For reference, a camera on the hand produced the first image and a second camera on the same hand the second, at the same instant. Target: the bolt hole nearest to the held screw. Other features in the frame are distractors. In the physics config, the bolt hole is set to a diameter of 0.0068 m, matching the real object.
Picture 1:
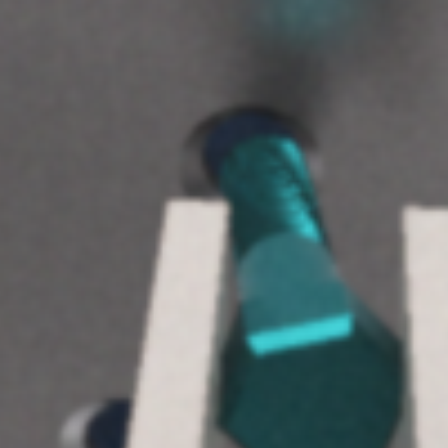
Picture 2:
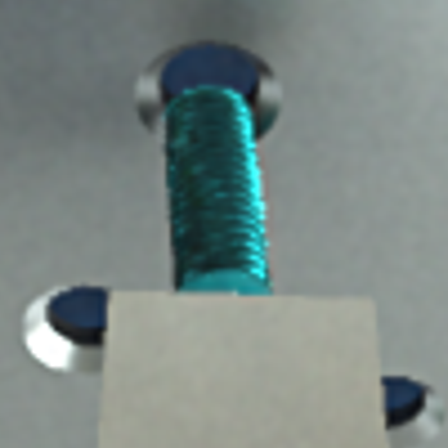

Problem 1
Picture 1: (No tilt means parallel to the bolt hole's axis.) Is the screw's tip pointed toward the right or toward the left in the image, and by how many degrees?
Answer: Toward the left, 7°
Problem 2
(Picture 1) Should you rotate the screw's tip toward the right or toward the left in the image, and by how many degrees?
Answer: Toward the right, 7°
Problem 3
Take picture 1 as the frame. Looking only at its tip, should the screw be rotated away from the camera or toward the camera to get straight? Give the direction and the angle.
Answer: Toward the camera, 5°
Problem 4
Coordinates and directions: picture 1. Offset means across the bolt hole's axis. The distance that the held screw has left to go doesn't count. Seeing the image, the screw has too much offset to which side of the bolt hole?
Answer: The right
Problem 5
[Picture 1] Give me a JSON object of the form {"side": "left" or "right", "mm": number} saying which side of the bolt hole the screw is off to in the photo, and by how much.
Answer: {"side": "right", "mm": 0.9}
